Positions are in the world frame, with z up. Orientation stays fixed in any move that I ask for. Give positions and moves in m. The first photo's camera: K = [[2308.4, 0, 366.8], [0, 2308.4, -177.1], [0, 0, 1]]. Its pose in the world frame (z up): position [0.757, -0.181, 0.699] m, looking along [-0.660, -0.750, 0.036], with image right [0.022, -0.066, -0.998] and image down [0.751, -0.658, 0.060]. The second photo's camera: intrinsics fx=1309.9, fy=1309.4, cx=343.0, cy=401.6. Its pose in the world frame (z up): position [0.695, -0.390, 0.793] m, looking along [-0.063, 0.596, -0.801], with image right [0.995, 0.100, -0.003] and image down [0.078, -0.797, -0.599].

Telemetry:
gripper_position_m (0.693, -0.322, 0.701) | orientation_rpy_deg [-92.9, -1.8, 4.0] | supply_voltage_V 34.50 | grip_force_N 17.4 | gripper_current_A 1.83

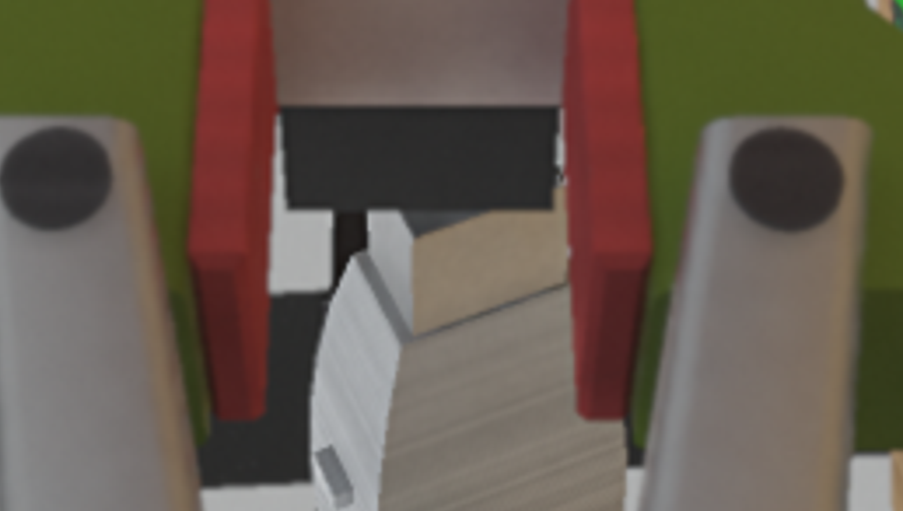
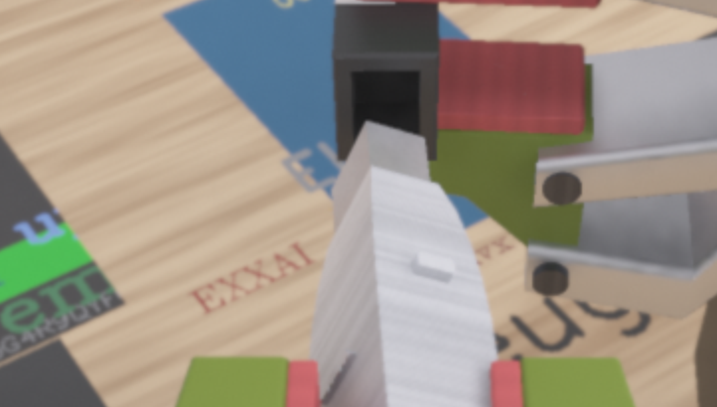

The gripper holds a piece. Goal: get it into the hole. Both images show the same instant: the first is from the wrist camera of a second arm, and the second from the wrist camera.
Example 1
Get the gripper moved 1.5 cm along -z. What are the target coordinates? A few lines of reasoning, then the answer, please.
Now at (0.693, -0.322, 0.701)
Move by (0.000, 0.000, -0.015)
x: 0.693 + 0.000 = 0.693
y: -0.322 + 0.000 = -0.322
z: 0.701 - 0.015 = 0.686
Answer: (0.693, -0.322, 0.686)

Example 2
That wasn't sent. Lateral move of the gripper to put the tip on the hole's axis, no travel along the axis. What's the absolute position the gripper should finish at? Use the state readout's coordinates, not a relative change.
(0.694, -0.322, 0.704)
